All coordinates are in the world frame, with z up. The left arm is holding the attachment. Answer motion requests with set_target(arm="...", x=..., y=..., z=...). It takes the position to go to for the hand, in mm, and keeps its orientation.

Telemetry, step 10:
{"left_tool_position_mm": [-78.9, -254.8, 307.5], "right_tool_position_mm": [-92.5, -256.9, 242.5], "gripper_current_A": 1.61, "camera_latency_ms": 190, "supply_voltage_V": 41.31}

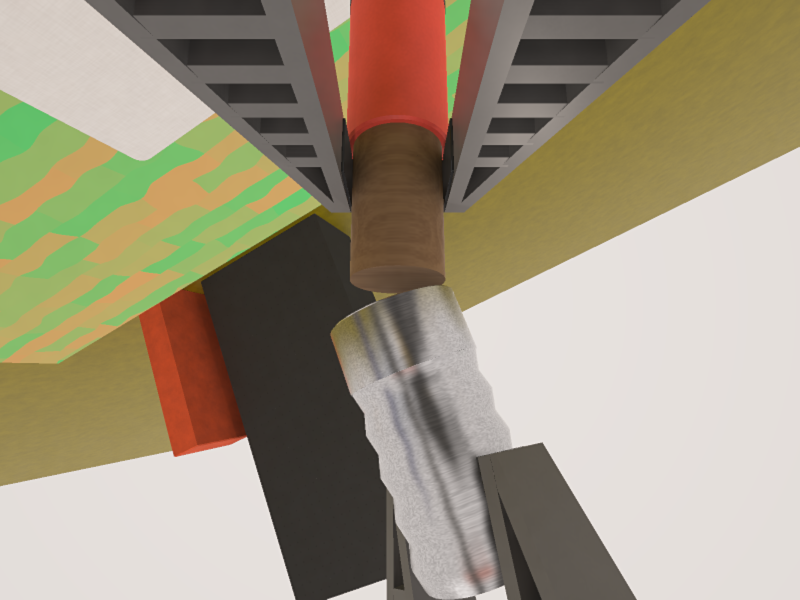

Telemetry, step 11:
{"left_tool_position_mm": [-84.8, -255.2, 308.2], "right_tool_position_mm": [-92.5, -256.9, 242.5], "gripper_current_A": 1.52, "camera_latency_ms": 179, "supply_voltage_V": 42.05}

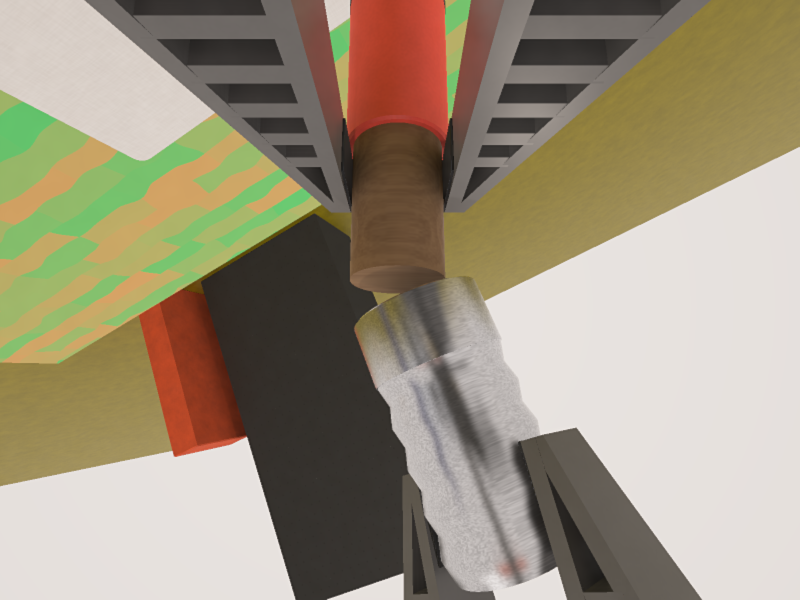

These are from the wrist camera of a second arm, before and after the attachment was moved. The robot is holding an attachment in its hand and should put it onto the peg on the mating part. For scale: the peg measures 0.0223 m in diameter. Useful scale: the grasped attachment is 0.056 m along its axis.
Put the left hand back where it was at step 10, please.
set_target(arm="left", x=-78.9, y=-254.8, z=307.5)
